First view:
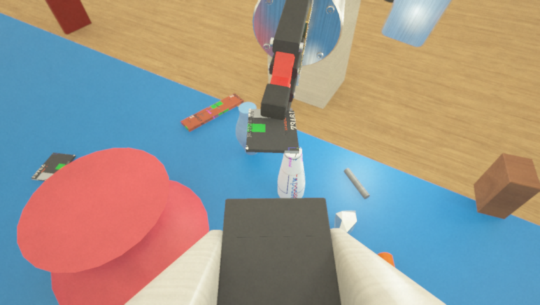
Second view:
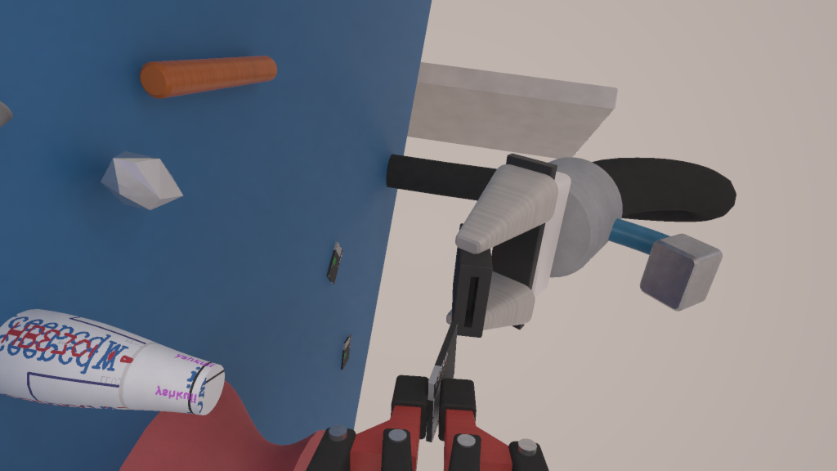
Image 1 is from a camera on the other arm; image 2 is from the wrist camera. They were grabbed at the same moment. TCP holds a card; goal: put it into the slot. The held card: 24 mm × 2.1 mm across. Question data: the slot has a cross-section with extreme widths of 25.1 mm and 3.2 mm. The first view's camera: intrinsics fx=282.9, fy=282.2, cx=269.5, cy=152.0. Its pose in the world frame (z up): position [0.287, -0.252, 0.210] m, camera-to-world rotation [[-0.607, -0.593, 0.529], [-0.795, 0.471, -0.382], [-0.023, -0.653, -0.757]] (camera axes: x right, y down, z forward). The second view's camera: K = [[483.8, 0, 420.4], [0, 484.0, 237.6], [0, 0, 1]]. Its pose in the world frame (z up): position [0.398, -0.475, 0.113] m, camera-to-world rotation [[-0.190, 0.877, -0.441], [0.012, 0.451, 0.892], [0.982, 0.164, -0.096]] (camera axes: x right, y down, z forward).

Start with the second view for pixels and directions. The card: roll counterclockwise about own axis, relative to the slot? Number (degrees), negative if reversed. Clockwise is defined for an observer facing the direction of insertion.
+3

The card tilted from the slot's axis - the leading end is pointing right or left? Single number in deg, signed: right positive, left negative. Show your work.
Leading end at [453, 348]
30 mm back along its center line: [431, 408]
If it were straight, that would be at [451, 413]
The difference has a component of 19.8 px left
At about 3.29 px/mm, that's 19.8 / 3.29 = 6.0 mm
Its rear end leans asin(6.0 / 30) = 12° that way, so its leading end points right
Final answer: +12

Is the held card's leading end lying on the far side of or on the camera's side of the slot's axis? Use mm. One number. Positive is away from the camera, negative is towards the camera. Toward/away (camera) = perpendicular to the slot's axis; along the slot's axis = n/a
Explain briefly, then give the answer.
The second view: leading end at [453, 348], slot at [471, 303]
The first view: leading end at [272, 151], slot at [275, 205]
Let g be the gap along the axis, d the offset away from the second view's camera, and s the offset to the right in the second view
s ≈ -7.0 mm
In the second view it looks 16.1 mm out along the axis: 0.56 g + 0.82 d + 0.03 s = 16.1
In the first view it looks 23.9 mm out along the axis: 0.91 g + 0.06 d + 0.42 s = 23.9
Solving: g = 29.5 mm, d = -0.3 mm
Final answer: -0.3
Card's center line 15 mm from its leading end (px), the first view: [272, 130]
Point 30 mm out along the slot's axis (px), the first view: [273, 141]
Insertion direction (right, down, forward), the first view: [0.02, 0.81, -0.59]
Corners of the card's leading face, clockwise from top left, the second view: [452, 320], [457, 321], [454, 375], [448, 374]
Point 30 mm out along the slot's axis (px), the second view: [472, 350]
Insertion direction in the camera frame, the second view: [0.08, -0.45, 0.89]
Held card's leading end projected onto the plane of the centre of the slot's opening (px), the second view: [454, 301]
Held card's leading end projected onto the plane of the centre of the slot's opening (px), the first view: [274, 213]

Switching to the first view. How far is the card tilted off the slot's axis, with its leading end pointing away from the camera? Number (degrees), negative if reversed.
-12

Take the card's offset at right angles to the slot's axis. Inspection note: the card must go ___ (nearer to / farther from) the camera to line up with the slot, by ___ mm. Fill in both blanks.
Nearer to, 7.0 mm

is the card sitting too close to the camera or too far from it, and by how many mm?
too far from the camera, 7.0 mm
